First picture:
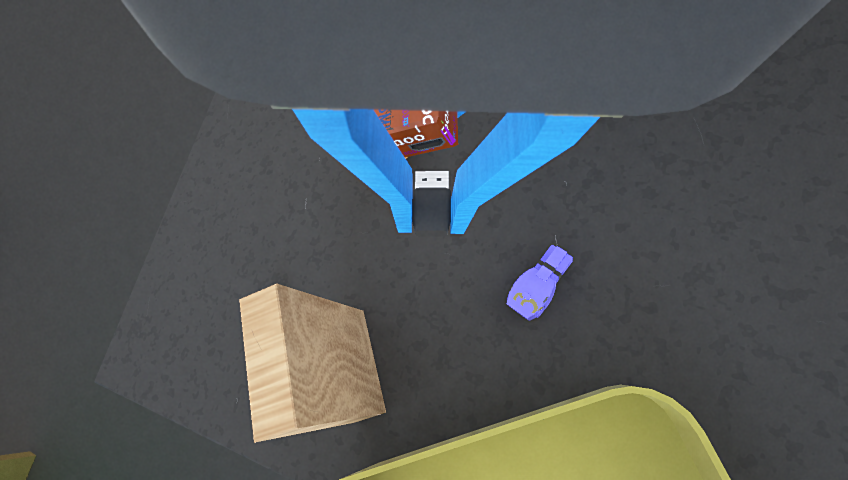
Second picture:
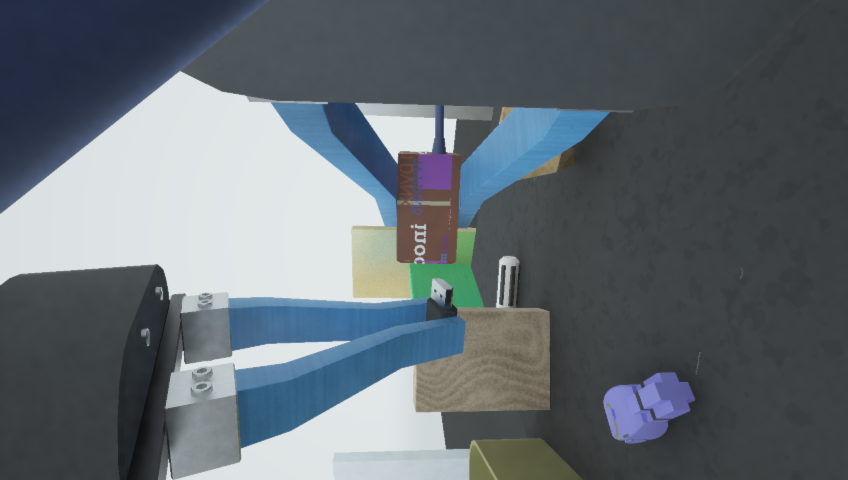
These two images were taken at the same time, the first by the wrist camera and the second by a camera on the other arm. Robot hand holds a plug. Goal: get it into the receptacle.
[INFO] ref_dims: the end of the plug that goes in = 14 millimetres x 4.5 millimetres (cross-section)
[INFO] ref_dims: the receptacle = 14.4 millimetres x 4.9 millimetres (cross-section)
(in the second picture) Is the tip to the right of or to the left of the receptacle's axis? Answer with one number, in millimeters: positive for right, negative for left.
4.1
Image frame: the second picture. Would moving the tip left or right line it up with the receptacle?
left
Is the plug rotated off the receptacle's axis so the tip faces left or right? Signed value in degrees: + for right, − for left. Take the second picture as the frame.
2
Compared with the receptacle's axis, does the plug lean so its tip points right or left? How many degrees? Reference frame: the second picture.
2 deg right
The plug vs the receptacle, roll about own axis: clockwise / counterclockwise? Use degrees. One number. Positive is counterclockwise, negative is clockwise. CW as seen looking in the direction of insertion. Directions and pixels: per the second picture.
-21
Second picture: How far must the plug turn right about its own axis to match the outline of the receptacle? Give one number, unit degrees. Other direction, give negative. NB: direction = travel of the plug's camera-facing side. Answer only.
-21
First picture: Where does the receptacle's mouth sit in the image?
(427, 144)
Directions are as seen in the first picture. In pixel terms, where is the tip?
(432, 173)
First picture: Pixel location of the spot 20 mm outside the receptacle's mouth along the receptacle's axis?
(427, 187)
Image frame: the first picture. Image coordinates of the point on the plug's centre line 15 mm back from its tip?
(431, 205)
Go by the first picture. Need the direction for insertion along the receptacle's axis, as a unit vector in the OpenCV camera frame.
[0.00, -0.95, 0.30]
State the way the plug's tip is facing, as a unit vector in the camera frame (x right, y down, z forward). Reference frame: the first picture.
[0.02, -0.94, 0.33]
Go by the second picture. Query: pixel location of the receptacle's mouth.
(435, 256)
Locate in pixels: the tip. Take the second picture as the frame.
(443, 283)
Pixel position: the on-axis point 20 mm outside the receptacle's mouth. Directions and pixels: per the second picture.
(433, 301)
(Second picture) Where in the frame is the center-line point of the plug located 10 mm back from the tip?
(441, 305)
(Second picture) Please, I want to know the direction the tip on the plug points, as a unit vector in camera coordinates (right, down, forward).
[0.06, -0.97, -0.25]
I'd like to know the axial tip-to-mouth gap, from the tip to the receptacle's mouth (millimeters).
11.7
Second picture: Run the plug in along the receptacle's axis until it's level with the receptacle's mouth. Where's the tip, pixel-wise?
(444, 257)
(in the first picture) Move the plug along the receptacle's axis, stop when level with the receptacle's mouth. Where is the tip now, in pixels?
(431, 149)
